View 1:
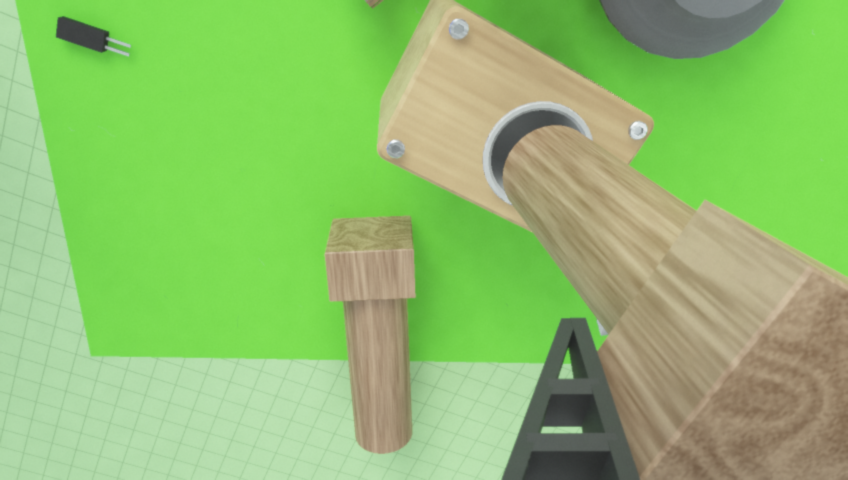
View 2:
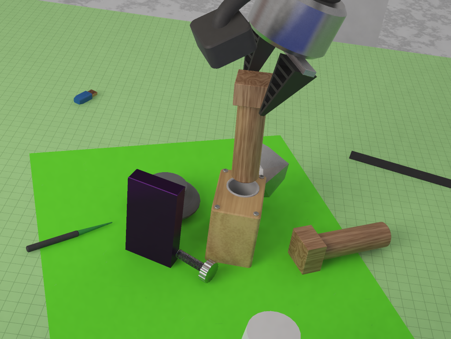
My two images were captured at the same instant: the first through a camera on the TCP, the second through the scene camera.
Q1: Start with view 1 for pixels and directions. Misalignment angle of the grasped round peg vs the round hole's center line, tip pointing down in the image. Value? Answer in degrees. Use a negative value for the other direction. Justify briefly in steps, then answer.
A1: Tip at (548,171)
50 mm back along its center line: (617,237)
If it were straight, that would be at (599,242)
The difference has a component of 3.9 px up in the image
At about 4.03 px/mm, that's 3.9 / 4.03 = 1.0 mm
Its tail end leans asin(1.0 / 50) = 1° that way, so its tip points down in the image
=> 1

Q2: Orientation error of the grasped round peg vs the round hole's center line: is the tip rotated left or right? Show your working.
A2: Tip at (548,171)
50 mm back along its center line: (617,237)
If it were straight, that would be at (599,242)
The difference has a component of 17.1 px right
At about 4.34 px/mm, that's 17.1 / 4.34 = 3.9 mm
Its tail end leans asin(3.9 / 50) = 4° that way, so its tip points left
=> left

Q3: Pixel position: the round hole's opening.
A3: (538,158)

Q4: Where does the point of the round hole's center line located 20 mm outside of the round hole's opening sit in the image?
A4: (554,179)

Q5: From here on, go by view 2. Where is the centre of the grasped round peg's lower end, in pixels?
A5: (244,176)

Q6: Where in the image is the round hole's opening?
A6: (243,186)

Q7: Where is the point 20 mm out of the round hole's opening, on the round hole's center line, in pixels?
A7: (245,171)

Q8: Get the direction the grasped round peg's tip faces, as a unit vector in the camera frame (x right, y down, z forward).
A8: [-0.07, 0.85, 0.53]

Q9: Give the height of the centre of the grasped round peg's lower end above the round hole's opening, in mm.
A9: 12.3 mm

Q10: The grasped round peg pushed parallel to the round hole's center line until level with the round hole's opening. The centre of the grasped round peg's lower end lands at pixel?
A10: (243,185)

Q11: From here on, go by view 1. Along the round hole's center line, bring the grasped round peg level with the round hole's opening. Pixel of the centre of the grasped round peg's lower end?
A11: (539,159)

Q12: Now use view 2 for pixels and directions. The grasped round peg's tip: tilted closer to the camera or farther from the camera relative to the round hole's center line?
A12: closer

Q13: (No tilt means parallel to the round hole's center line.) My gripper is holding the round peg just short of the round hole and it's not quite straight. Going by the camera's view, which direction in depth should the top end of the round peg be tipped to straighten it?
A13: Toward the camera
